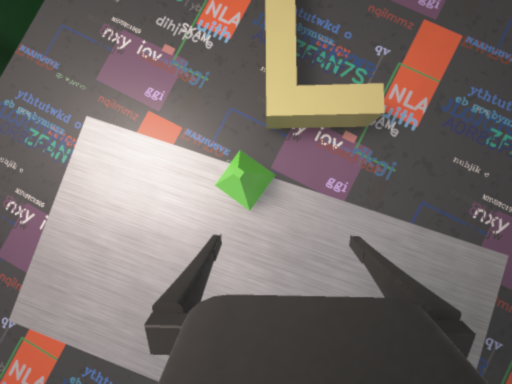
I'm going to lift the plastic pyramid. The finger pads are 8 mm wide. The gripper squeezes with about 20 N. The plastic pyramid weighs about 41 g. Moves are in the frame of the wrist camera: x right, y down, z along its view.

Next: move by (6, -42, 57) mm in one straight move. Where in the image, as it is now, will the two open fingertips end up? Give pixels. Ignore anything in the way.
(237, 181) and (328, 180)

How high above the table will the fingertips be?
29 mm

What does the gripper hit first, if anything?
The plastic pyramid

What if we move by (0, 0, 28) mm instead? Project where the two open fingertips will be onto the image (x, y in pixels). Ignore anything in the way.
(227, 231) and (333, 232)

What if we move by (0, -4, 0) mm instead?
(221, 233) and (349, 234)

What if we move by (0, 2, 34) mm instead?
(228, 232) and (331, 233)

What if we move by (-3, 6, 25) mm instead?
(222, 239) and (330, 240)

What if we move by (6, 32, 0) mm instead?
(230, 287) and (358, 289)

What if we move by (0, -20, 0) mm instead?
(221, 209) and (349, 209)
